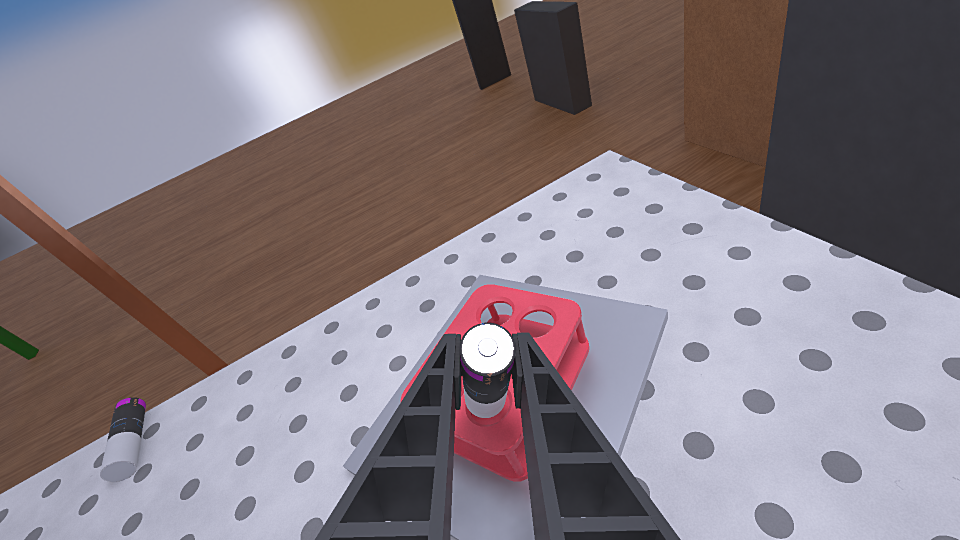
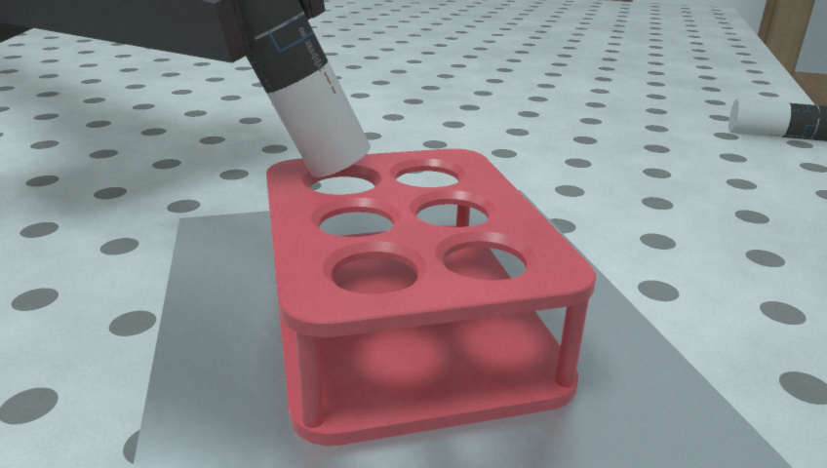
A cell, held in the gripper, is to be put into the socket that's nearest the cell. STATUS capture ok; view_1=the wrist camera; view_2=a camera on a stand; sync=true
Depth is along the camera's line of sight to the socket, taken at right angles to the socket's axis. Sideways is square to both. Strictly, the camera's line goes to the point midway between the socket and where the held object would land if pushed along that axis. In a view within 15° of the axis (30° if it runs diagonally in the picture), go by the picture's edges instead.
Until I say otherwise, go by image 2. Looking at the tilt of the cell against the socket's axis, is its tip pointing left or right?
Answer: right
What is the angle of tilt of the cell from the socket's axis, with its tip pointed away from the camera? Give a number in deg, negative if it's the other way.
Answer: -3.3
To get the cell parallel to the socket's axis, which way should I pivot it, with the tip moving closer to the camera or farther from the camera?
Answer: farther
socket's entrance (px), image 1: [488, 403]
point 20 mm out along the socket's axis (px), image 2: [340, 118]
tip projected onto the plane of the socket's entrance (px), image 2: [342, 178]
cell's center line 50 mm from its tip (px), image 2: [262, 10]
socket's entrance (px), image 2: [342, 178]
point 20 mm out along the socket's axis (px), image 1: [476, 382]
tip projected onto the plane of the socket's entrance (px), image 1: [488, 403]
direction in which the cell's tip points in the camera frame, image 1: [-0.01, 0.51, 0.86]
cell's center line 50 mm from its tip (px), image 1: [486, 365]
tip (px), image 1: [485, 397]
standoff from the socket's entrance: 6 mm
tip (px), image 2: [341, 160]
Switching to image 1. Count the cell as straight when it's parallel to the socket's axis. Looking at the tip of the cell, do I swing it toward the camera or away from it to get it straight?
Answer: Toward
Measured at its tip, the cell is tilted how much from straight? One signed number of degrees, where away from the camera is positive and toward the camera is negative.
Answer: +23.9°
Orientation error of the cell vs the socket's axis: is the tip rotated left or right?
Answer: left
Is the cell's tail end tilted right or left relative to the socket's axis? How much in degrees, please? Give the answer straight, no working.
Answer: right, 8.0°
